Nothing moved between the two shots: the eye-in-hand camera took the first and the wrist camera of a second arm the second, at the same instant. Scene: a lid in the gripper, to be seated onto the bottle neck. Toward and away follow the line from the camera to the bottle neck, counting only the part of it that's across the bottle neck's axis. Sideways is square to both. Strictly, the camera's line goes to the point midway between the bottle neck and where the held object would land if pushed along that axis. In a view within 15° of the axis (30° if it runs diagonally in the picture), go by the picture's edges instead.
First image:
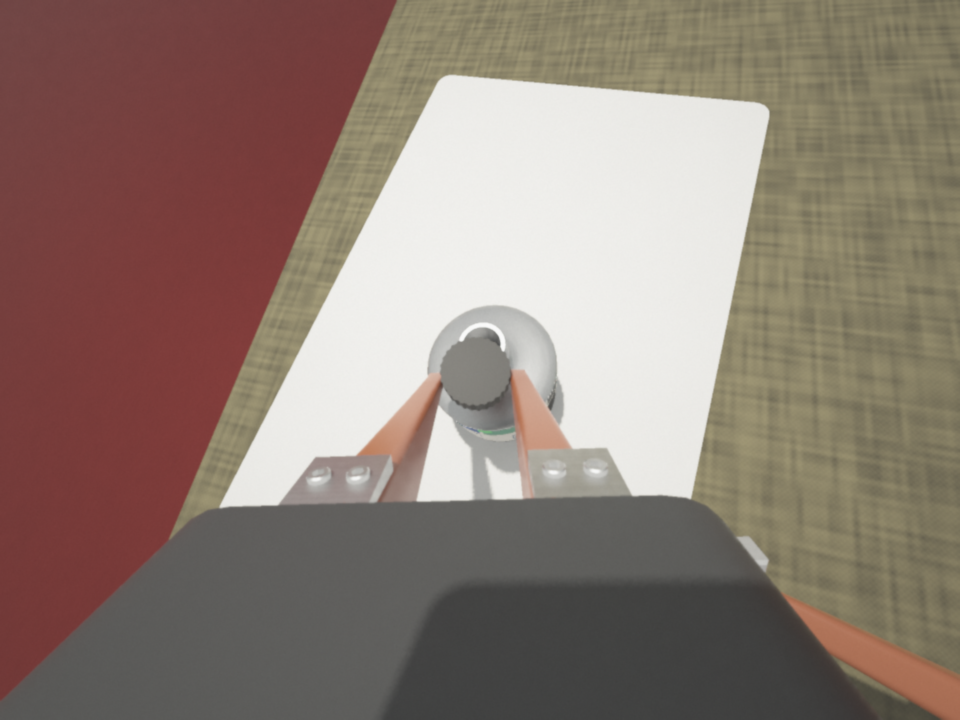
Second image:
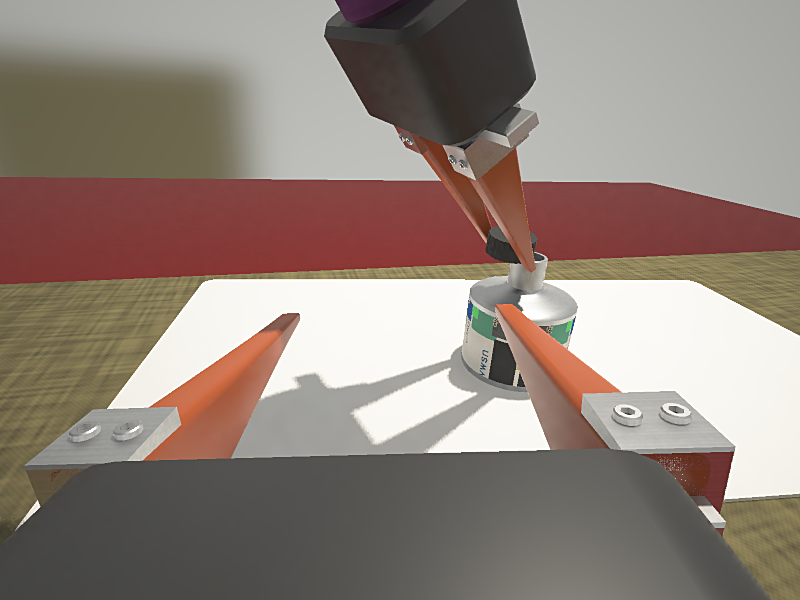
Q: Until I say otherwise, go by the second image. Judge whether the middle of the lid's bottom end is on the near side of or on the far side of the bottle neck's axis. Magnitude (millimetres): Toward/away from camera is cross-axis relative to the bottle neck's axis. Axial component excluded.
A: Near side, 10.7 mm
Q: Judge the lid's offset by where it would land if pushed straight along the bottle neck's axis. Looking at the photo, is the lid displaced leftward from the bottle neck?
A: Yes
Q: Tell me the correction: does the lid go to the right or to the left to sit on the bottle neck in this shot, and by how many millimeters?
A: To the right, 12.9 millimeters
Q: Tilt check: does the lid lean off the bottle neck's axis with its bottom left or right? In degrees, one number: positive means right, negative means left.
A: -3
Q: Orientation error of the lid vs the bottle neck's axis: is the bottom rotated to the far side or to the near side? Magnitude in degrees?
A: Far side, 6 deg
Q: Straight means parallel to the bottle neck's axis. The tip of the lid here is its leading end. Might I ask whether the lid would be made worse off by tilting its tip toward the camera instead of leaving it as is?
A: No
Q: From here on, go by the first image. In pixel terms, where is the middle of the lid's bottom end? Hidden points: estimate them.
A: (477, 377)
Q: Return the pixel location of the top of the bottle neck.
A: (481, 344)
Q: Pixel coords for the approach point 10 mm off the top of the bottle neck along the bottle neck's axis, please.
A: (477, 336)
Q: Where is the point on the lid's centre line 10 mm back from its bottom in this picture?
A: (475, 371)
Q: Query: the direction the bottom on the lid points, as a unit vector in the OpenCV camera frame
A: [0.05, 0.30, 0.95]
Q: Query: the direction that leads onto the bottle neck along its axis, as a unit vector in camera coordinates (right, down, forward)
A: [0.17, 0.32, 0.93]
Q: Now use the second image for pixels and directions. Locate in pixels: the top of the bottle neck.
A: (529, 256)
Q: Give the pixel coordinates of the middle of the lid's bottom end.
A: (508, 253)
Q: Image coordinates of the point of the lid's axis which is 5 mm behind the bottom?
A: (510, 245)
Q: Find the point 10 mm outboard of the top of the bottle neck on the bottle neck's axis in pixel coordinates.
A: (532, 241)
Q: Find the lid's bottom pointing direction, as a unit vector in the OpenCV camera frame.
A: [-0.08, 0.86, 0.51]
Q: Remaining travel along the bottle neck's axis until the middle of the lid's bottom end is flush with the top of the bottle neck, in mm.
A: 3.4 mm
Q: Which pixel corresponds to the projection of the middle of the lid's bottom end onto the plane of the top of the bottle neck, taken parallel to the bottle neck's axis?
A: (507, 258)
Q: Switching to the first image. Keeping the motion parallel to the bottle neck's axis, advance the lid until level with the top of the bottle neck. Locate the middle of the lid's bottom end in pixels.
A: (478, 379)
